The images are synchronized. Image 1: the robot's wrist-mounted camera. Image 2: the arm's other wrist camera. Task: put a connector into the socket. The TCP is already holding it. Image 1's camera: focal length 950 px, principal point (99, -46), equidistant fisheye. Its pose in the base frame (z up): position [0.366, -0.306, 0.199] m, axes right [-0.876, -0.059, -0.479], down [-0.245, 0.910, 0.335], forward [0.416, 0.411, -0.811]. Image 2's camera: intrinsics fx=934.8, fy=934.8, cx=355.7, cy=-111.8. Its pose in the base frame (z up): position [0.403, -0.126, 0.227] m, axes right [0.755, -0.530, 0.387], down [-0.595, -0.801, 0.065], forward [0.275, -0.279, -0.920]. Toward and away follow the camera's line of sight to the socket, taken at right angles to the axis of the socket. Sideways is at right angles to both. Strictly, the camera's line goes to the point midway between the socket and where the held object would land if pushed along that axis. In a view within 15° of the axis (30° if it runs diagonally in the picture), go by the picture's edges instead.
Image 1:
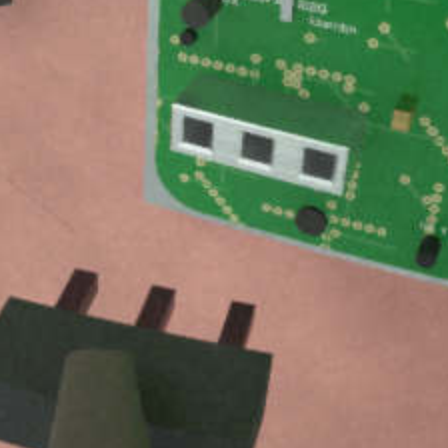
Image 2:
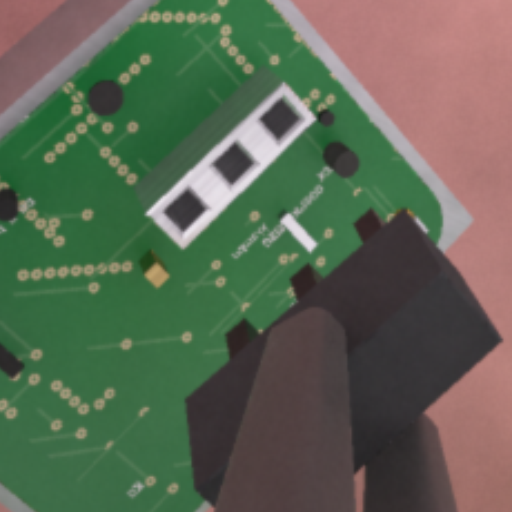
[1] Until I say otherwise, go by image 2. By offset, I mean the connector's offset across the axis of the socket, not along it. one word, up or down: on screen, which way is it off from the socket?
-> down
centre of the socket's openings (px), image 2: (234, 165)
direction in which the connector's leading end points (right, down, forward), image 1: [0.33, -0.39, 0.86]
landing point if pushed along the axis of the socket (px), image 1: (265, 150)
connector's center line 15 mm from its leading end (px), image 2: (328, 341)
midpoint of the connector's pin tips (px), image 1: (163, 295)
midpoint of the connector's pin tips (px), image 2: (306, 278)
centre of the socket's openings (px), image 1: (255, 150)
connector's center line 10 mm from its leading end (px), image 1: (143, 342)
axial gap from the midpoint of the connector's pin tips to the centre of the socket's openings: 0.0434 m
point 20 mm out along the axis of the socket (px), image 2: (266, 205)
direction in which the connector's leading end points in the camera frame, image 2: [-0.25, -0.15, 0.96]
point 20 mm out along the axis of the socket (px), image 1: (213, 210)
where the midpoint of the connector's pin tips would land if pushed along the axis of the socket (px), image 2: (228, 175)
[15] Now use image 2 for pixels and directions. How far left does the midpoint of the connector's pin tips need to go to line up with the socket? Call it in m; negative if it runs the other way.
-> -0.0011
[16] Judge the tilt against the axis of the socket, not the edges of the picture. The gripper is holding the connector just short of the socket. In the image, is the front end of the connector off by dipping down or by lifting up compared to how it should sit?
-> up
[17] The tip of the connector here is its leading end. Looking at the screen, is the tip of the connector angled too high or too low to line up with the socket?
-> Too high
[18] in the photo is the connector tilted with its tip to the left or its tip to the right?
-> right
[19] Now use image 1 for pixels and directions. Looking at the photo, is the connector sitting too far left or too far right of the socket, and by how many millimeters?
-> Too far right, 1.5 mm
